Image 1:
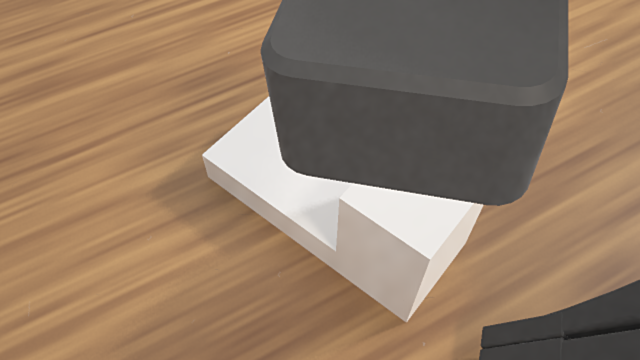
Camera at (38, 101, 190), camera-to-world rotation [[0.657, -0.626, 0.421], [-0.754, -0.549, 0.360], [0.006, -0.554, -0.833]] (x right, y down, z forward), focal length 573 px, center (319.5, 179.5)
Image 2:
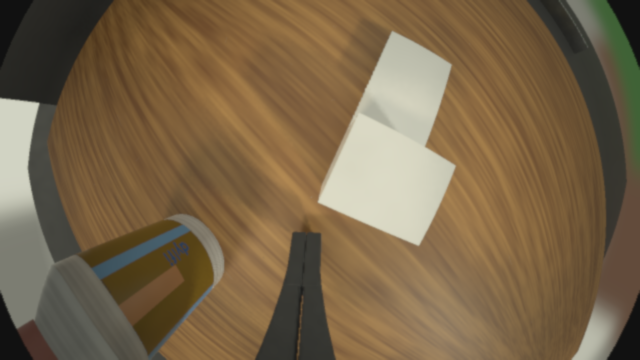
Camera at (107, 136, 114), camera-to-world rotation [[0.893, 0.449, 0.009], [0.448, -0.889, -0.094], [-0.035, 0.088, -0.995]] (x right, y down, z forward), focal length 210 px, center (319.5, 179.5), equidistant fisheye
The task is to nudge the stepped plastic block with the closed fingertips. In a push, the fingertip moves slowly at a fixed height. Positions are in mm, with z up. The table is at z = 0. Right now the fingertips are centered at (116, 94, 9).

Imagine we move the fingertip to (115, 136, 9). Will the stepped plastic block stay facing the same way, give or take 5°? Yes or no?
No

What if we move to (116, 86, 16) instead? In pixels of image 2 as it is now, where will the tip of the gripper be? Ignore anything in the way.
(299, 257)

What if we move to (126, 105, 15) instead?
(333, 235)

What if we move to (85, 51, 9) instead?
(232, 272)
